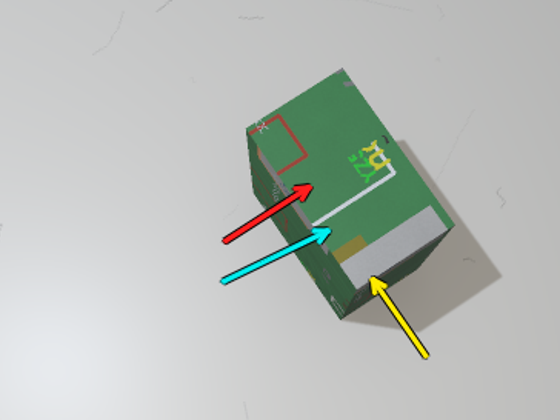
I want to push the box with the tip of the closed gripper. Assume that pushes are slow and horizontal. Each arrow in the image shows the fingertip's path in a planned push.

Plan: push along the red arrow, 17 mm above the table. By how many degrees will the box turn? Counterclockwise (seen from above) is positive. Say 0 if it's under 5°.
-22

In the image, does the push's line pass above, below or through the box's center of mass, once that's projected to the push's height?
Above it

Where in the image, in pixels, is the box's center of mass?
[341, 206]

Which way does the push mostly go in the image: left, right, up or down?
right

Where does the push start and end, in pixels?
From [225, 241] to [308, 187]
